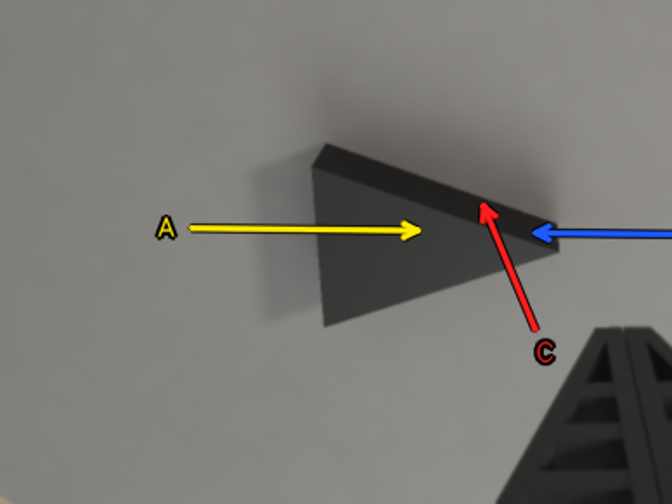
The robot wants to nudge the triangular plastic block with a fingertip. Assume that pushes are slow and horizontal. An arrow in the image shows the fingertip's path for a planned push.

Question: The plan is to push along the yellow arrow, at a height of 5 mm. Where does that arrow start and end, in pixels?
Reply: From (191, 228) to (417, 230)

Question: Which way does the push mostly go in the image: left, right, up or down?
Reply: right

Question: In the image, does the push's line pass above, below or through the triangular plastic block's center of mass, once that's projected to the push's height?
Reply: Through it

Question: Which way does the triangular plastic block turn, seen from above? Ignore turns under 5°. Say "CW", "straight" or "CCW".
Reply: straight
